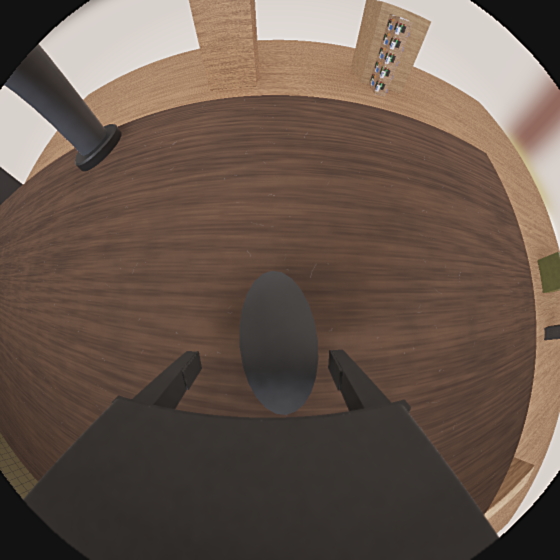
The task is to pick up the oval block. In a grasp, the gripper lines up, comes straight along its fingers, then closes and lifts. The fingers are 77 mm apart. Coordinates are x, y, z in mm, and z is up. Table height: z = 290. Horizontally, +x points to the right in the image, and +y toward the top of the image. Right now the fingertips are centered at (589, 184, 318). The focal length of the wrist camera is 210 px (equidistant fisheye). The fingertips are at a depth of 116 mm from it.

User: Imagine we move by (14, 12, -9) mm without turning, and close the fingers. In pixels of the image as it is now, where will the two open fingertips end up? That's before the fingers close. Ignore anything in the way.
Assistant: (226, 341) and (346, 337)

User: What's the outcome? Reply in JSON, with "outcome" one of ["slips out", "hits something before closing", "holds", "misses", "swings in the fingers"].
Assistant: {"outcome": "holds"}

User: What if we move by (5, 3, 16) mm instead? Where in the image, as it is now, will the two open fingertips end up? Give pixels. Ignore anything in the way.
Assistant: (198, 359) and (344, 357)
